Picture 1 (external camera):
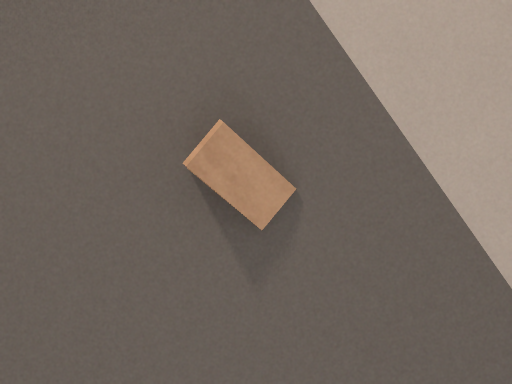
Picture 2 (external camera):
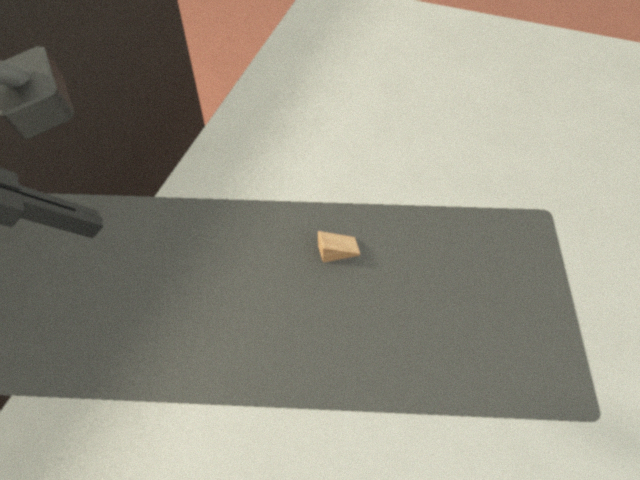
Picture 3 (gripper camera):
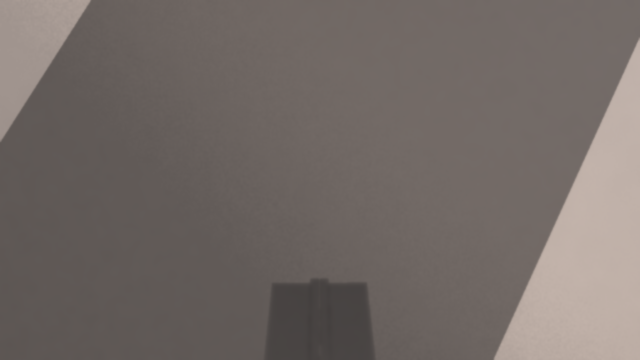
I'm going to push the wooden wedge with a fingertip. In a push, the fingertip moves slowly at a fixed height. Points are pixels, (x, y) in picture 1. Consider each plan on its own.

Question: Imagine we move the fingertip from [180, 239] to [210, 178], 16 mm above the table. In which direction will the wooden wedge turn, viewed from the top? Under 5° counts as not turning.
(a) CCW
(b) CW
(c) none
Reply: b

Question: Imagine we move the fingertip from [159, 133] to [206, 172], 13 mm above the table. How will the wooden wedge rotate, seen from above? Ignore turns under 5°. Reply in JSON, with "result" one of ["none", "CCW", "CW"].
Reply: {"result": "CCW"}

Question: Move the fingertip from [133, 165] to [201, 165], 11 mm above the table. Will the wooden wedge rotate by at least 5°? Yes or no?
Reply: No

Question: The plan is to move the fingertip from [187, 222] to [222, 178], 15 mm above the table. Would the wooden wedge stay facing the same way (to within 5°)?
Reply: Yes.
